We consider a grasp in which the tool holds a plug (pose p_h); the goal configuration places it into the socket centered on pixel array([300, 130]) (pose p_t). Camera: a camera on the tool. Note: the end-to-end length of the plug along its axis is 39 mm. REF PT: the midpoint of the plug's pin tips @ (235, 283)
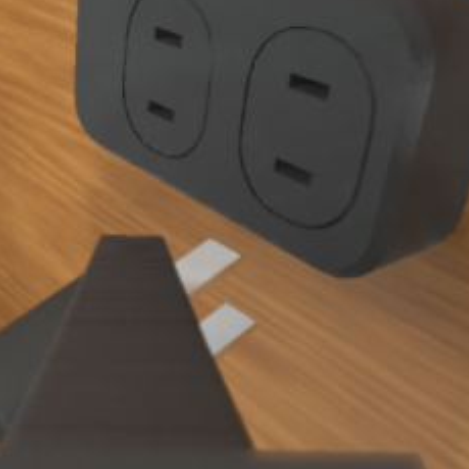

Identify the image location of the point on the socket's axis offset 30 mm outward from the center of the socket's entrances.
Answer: (130, 168)
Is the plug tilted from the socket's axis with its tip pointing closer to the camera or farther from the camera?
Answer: closer
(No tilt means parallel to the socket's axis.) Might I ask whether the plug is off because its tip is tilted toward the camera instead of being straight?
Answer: Yes
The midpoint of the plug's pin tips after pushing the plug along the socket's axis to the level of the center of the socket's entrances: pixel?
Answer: (283, 265)
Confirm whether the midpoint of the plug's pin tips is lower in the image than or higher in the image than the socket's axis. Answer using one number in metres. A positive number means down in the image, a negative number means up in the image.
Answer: 0.0181
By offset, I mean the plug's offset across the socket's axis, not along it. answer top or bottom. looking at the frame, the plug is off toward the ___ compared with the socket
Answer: bottom
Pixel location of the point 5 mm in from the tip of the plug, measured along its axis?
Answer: (210, 302)
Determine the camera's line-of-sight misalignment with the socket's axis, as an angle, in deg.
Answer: 41°
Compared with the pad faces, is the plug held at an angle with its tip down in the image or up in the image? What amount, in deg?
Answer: up, 19°
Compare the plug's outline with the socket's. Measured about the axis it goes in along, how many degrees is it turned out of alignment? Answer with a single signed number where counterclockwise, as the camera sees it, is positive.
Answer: +4 degrees
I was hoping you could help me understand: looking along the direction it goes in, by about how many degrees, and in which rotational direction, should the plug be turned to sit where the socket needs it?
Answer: 4° clockwise
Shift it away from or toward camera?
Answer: Toward
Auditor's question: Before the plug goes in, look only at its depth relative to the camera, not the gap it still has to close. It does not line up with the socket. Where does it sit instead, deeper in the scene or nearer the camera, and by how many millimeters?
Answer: Deeper in the scene, 10.9 mm
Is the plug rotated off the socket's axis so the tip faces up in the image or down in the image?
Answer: up
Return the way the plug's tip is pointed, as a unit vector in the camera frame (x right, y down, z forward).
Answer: [0.78, -0.51, 0.36]
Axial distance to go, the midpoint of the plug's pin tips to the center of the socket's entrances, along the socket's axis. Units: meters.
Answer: 0.0101 m
